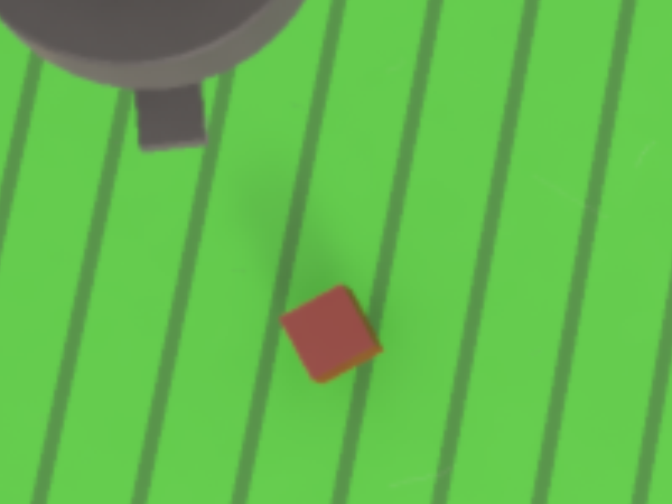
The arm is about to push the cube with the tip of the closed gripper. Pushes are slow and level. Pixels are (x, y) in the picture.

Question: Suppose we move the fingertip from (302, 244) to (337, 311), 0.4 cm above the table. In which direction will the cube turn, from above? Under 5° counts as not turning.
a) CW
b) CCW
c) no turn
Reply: a
